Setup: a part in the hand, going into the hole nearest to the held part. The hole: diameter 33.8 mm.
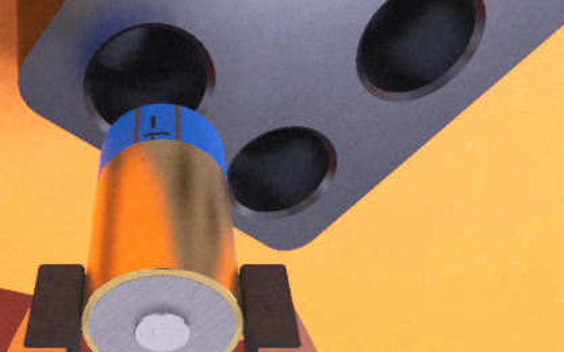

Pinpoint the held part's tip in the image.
[162, 158]
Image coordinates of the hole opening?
[150, 88]
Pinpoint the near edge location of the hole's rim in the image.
[135, 33]
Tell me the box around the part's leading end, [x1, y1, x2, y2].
[100, 102, 223, 207]
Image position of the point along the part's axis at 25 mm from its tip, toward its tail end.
[162, 217]
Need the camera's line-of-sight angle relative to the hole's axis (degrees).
31°
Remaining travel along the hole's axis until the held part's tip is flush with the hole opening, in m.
0.0225 m
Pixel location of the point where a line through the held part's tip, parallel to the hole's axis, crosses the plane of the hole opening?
[150, 113]
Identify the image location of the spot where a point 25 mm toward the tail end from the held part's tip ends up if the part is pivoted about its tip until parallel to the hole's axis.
[178, 219]
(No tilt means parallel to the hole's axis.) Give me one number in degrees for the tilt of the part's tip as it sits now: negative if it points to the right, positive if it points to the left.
-8°
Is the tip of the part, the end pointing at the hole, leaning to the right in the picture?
Yes
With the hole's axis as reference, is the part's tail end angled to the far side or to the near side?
near side
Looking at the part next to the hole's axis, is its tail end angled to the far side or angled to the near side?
near side
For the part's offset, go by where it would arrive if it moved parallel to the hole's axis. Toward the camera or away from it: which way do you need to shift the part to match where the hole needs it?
Toward
